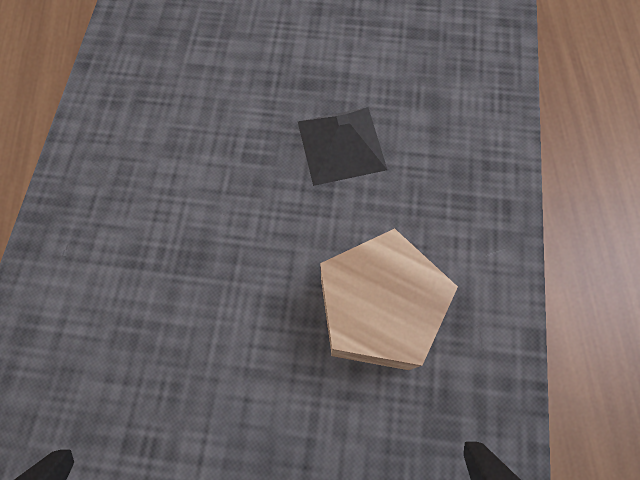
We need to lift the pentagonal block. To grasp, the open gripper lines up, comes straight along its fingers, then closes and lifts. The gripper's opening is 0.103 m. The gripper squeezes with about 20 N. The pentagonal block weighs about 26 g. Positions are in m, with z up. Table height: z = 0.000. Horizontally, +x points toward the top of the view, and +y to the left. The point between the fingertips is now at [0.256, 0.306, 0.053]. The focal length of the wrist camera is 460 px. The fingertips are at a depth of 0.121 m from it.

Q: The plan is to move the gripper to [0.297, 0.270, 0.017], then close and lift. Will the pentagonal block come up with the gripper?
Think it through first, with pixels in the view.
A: Open fingertips: [240, 324] and [521, 318]
Their height above the table: 0.017 m
Way in: clear.
The fingers overlap it by 0.016 m from their tips.
Width at the pads: 0.040 m
Once gripped, the pads press on it about 20° from head-on.
Weight: about 26 g
Center of mass: [381, 304]
The pads can hold that.
Answer: Yes.

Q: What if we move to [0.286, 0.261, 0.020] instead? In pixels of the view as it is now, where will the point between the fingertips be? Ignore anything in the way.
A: [408, 349]

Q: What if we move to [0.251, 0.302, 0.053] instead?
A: [280, 475]
